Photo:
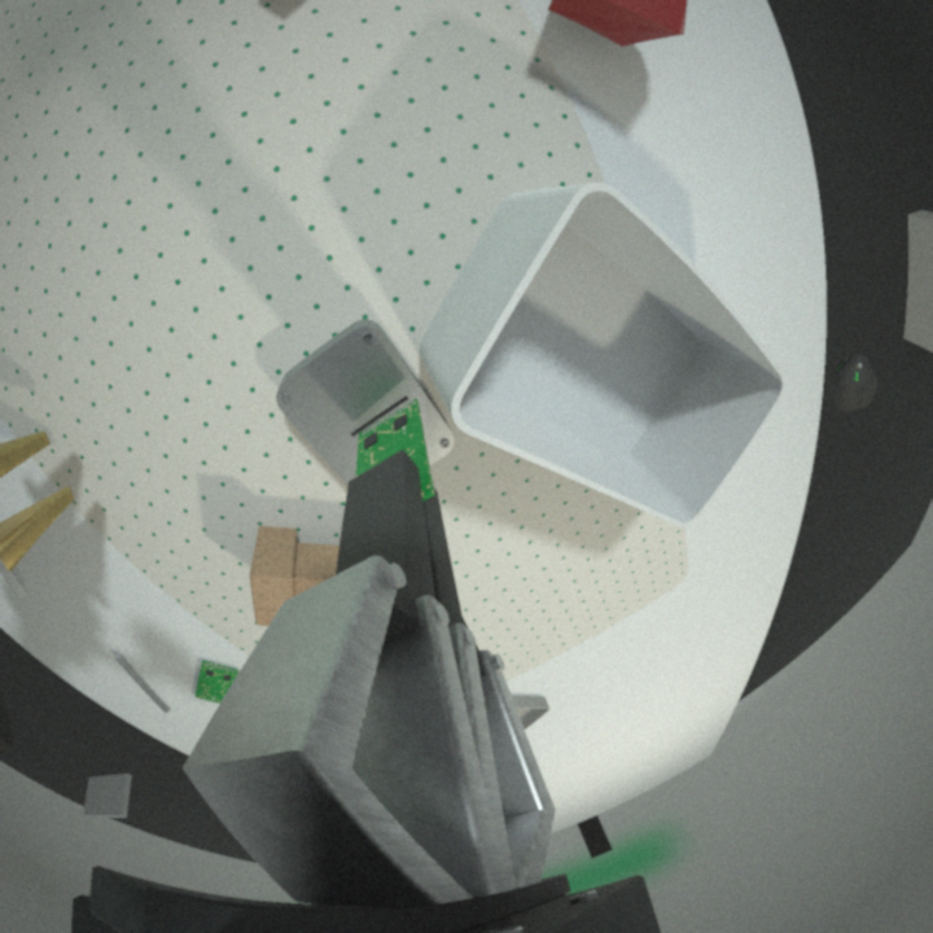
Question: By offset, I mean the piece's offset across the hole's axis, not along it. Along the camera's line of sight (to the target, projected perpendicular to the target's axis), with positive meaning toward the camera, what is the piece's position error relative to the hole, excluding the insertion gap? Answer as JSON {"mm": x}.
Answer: {"mm": 1.7}

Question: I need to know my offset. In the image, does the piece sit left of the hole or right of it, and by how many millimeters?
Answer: Right of it, 3.6 mm

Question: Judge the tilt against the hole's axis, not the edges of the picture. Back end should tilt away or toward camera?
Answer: toward

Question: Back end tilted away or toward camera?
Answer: away

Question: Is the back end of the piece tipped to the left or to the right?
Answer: left

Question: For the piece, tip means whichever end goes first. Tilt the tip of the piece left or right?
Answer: Left
